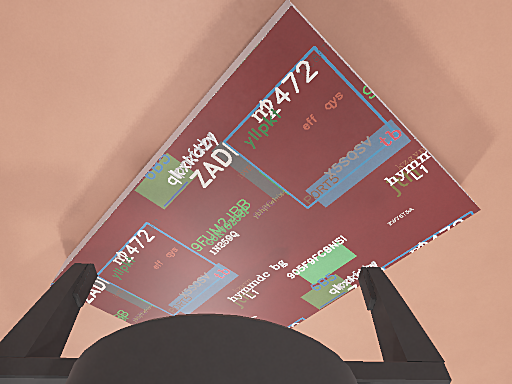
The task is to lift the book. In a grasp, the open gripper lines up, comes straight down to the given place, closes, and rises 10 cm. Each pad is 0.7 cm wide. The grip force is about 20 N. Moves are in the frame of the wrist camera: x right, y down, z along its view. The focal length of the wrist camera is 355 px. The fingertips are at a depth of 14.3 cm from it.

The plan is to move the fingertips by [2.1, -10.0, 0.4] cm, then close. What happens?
It slips out as the fingers close.
